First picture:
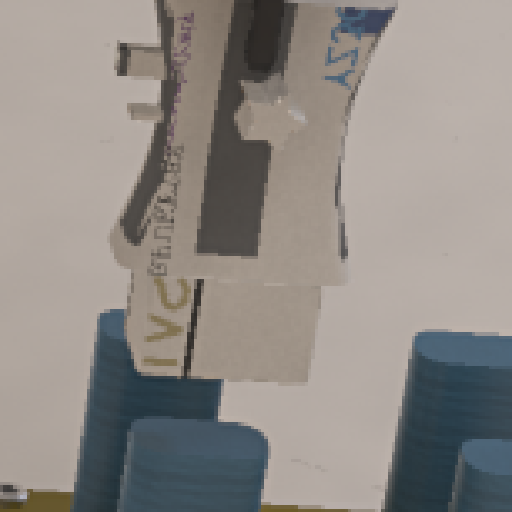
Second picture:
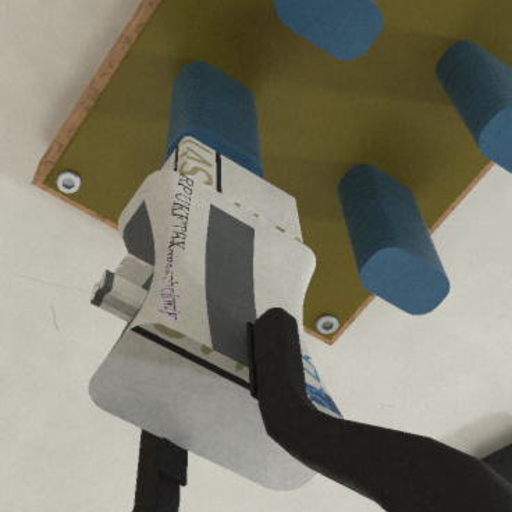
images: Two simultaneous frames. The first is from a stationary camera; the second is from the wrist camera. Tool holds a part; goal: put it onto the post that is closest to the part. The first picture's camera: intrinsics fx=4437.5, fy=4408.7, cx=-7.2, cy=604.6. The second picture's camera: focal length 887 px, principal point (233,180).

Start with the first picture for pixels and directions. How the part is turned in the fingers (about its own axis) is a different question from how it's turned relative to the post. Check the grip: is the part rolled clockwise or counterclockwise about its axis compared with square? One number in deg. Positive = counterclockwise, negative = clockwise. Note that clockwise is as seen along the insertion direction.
9

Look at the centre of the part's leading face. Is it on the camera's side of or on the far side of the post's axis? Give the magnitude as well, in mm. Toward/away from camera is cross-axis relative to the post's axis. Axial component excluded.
far side, 0.7 mm

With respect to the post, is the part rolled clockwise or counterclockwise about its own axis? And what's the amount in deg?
0°

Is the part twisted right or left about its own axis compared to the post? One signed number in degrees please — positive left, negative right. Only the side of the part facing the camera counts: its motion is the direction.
0
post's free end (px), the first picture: (200,437)
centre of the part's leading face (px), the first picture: (214,355)
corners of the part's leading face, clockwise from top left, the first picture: (122,325), (290,337), (309,386), (137,374)
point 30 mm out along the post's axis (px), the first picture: (227,262)
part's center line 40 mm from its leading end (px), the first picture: (252,115)
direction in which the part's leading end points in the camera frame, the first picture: [-0.12, 0.88, 0.45]
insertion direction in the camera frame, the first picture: [-0.12, 0.88, 0.46]
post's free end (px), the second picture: (214,170)
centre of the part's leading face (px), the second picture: (217,201)
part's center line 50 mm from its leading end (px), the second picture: (220,360)
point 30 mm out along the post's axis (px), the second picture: (214,244)
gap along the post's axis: 14.0 mm
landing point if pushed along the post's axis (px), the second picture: (217,169)
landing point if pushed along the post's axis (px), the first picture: (202,436)

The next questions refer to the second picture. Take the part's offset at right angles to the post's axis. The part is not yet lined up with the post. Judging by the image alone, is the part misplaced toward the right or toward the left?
Toward the right

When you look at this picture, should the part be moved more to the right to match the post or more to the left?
left
